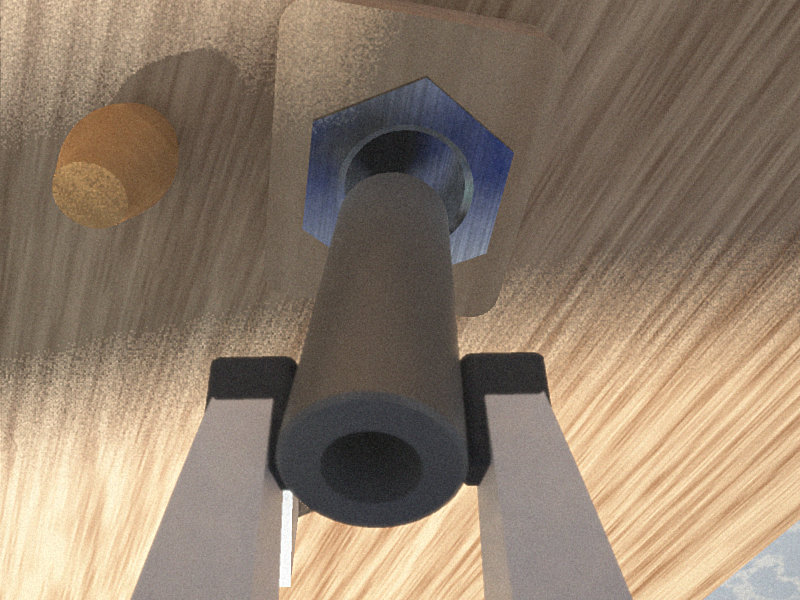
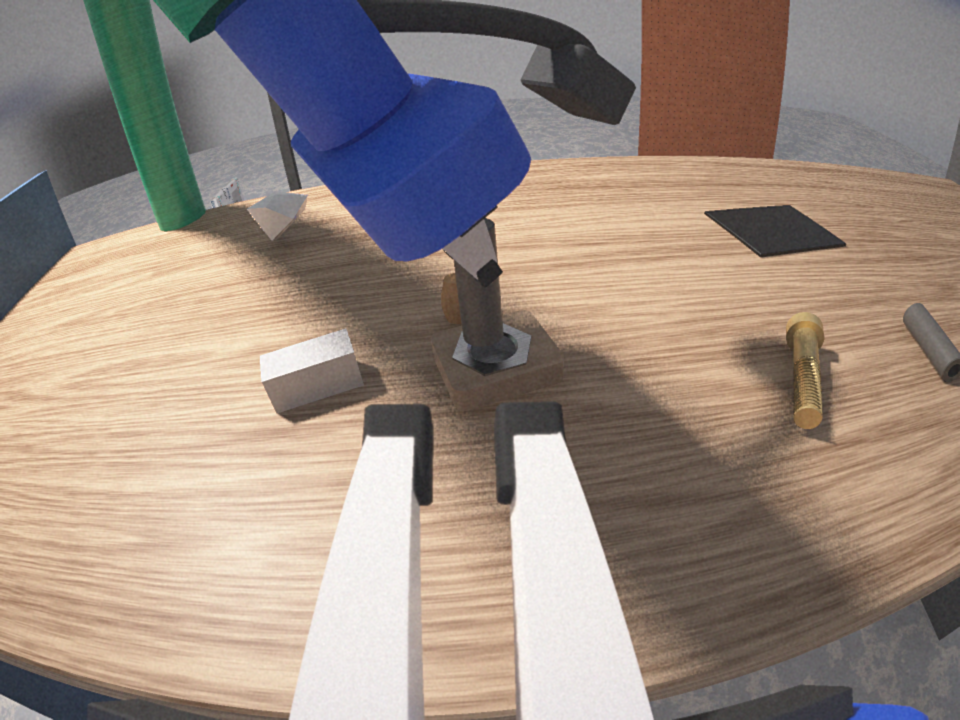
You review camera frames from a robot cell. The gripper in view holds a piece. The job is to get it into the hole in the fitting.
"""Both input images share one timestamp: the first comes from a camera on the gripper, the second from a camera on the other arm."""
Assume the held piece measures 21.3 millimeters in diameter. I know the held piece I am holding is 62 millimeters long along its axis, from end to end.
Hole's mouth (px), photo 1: (405, 192)
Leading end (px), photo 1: (393, 225)
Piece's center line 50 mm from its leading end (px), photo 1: (377, 397)
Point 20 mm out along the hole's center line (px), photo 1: (410, 239)
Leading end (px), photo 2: (483, 335)
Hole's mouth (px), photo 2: (492, 346)
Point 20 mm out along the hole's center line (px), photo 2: (490, 315)
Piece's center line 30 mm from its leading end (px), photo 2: (478, 284)
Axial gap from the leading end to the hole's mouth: 7 mm
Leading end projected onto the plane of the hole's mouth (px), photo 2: (484, 346)
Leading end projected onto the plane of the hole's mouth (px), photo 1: (392, 208)
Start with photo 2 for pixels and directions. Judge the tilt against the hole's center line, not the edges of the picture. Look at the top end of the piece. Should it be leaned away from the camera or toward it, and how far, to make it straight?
Toward the camera, 4 degrees
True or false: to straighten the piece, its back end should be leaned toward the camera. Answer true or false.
true
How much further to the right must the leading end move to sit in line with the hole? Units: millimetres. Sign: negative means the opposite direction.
4
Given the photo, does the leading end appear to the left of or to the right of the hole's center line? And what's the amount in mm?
Left, 4 mm
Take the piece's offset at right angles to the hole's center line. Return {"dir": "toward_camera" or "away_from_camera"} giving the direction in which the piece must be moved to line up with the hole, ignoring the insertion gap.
{"dir": "toward_camera"}
